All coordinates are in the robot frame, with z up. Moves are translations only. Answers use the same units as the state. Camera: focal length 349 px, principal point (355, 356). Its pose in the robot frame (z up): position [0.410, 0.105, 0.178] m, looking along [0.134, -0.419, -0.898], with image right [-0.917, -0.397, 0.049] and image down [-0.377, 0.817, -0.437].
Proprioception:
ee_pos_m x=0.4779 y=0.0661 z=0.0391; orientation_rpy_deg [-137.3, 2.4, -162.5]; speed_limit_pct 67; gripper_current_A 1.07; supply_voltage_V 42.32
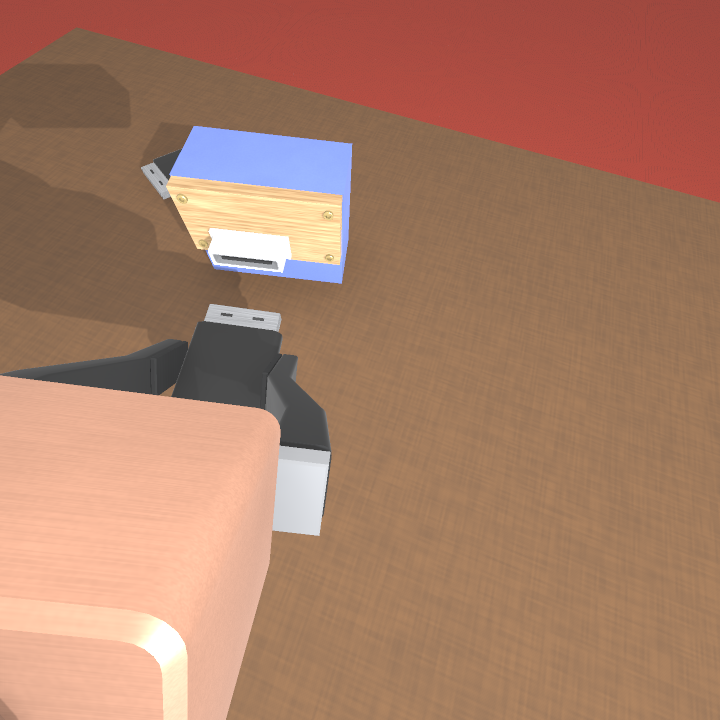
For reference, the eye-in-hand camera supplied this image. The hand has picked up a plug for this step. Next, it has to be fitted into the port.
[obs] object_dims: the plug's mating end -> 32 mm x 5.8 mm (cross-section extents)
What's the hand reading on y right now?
0.0661

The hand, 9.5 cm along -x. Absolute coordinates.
x=0.3829 y=0.0661 z=0.0391

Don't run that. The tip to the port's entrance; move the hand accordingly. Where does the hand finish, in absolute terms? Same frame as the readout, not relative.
x=0.4960 y=0.0382 z=0.0348
